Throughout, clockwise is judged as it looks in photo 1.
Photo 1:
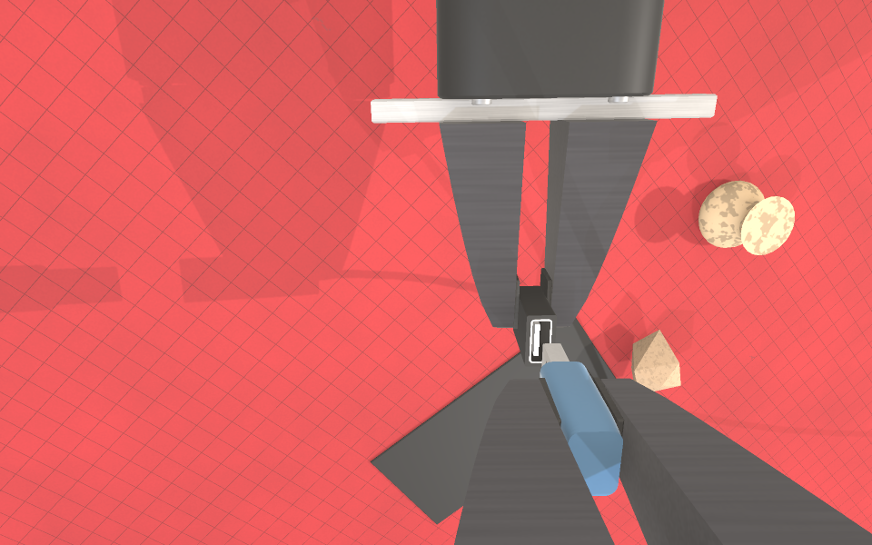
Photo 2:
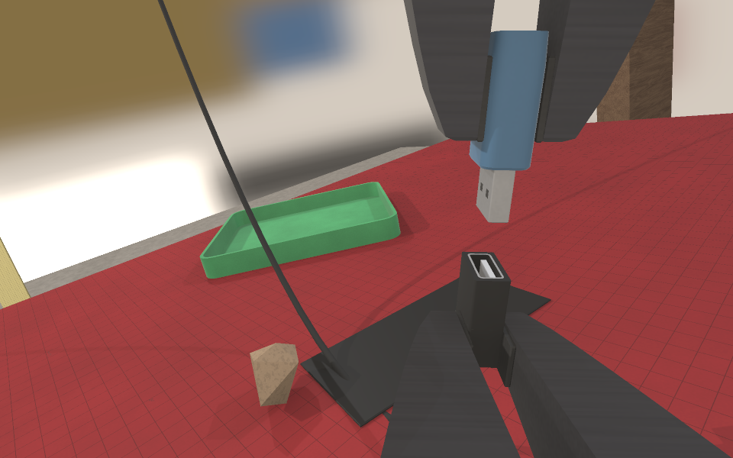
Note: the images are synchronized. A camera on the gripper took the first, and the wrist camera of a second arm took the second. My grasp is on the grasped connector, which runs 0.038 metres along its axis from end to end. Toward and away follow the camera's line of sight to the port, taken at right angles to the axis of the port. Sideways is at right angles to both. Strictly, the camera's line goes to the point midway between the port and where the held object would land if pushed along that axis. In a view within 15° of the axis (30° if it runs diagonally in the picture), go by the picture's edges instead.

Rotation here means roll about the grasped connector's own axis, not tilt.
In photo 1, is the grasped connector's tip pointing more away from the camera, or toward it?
away
